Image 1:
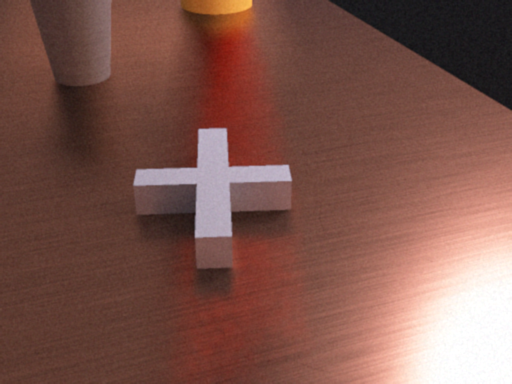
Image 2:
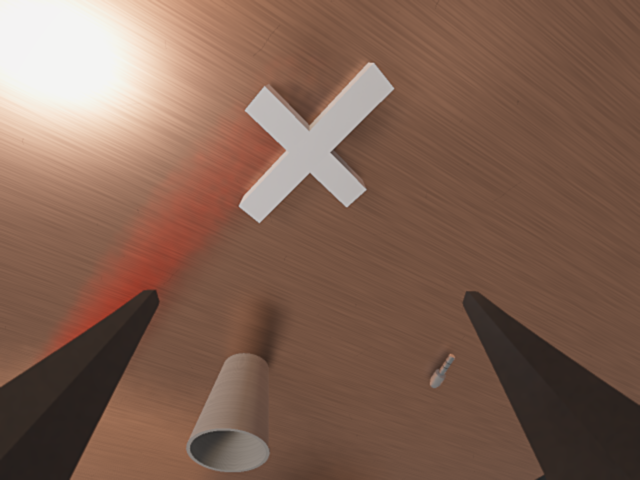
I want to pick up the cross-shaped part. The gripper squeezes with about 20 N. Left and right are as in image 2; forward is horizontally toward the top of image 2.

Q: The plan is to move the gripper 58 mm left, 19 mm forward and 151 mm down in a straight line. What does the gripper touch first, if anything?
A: The cross-shaped part
